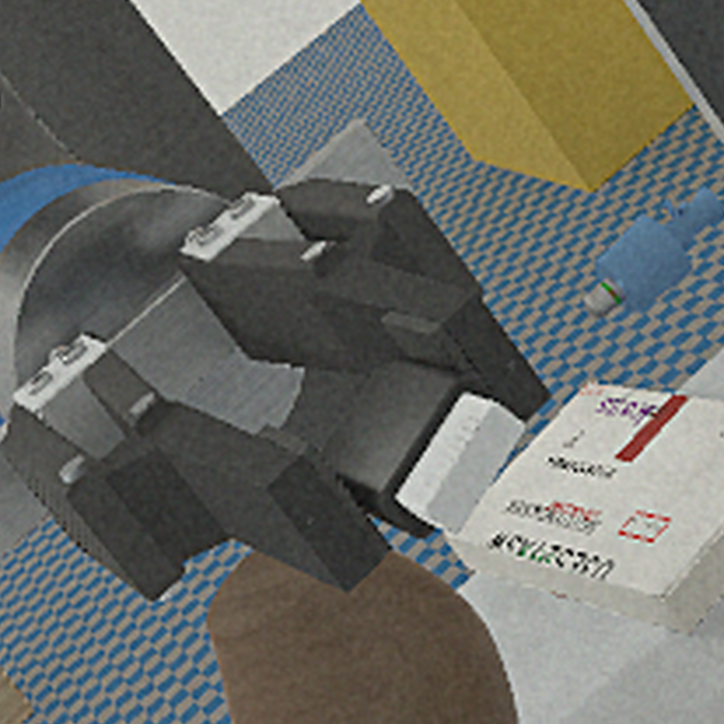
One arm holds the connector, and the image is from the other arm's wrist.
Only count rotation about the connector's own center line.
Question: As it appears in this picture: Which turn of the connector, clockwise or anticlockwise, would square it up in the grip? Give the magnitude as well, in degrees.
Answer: 14.4° clockwise

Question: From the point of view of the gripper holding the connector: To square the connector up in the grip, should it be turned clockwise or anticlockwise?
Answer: anticlockwise

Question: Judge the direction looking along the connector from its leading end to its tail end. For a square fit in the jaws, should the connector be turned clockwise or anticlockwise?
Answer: clockwise

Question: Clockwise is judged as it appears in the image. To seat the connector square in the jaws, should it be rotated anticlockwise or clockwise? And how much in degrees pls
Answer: 14.4° clockwise
